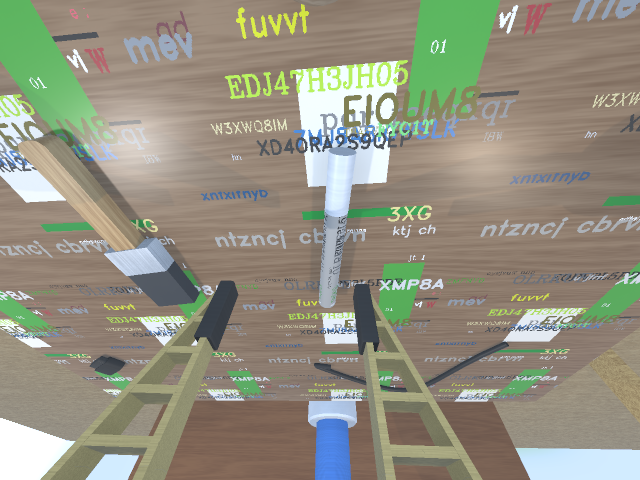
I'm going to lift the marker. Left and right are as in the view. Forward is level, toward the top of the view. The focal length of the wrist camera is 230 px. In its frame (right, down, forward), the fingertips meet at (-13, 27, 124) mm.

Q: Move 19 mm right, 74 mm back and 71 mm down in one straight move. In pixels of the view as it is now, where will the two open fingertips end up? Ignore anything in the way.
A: (295, 281) and (359, 282)

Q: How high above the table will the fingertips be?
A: -6 mm

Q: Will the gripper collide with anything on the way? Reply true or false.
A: true
